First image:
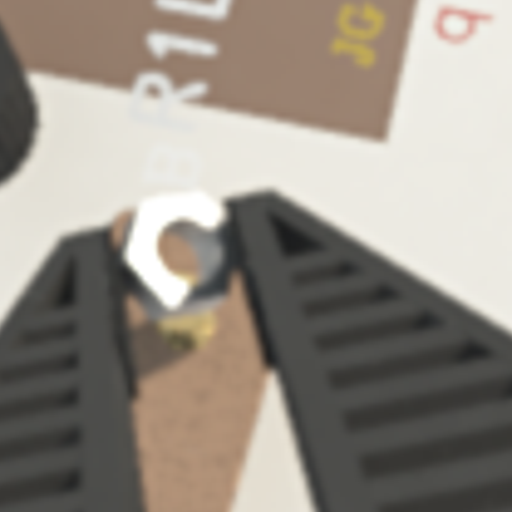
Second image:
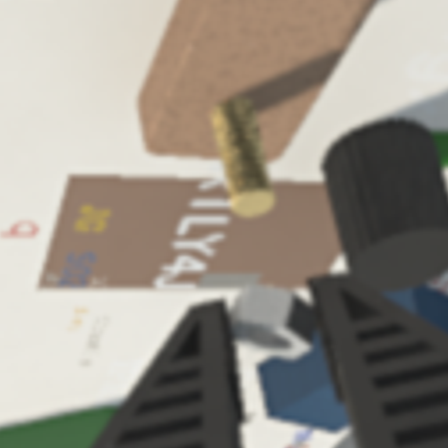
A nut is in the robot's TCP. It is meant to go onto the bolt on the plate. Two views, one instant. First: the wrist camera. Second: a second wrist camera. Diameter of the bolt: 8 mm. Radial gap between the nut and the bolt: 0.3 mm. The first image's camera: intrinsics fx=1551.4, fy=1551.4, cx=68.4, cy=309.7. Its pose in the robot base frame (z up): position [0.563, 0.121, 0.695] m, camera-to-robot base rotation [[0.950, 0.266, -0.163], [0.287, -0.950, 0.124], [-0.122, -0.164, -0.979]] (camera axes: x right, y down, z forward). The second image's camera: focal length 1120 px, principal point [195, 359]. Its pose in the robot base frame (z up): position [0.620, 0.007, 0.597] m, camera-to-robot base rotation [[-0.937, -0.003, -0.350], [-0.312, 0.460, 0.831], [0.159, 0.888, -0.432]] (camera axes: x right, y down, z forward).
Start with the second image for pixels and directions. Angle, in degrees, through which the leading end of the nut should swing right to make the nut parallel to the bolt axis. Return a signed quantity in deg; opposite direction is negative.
-25

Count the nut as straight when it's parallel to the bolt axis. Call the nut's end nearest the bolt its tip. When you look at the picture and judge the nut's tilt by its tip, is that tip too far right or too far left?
The tip is too far right.

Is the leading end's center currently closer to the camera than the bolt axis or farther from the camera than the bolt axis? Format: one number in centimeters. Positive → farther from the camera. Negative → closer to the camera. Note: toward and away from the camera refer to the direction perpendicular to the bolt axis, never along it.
0.11

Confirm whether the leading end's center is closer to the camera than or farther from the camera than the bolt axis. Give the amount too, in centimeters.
0.11 cm farther

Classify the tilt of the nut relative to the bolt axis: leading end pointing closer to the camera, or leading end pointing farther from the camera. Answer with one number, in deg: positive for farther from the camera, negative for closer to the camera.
-3
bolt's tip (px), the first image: [179, 302]
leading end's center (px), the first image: [166, 267]
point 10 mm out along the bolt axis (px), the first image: [175, 288]
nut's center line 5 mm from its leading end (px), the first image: [181, 254]
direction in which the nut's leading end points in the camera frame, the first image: [-0.29, 0.28, 0.91]
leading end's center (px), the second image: [277, 302]
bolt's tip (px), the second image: [253, 204]
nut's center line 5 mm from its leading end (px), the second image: [270, 330]
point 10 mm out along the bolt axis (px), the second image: [264, 253]
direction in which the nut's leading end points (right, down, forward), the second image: [0.26, -0.91, 0.32]
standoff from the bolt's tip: 1.91 cm
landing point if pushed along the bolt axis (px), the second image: [256, 207]
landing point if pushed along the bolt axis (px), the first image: [175, 294]
